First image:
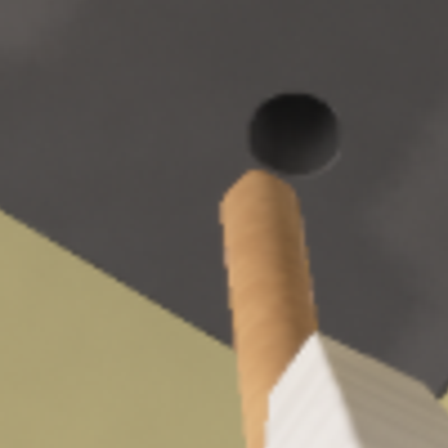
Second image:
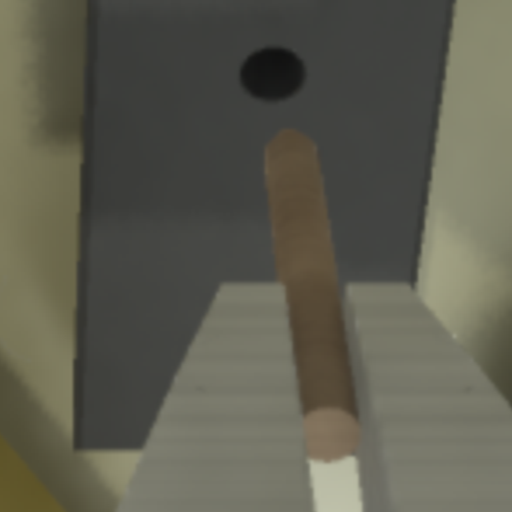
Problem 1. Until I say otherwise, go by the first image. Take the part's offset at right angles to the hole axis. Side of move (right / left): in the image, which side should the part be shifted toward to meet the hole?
Right
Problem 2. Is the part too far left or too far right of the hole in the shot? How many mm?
Left, 2 mm
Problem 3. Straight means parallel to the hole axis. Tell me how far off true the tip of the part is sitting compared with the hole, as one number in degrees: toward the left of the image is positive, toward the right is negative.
6°
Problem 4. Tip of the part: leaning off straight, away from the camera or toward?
Toward
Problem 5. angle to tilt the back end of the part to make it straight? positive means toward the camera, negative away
+2°
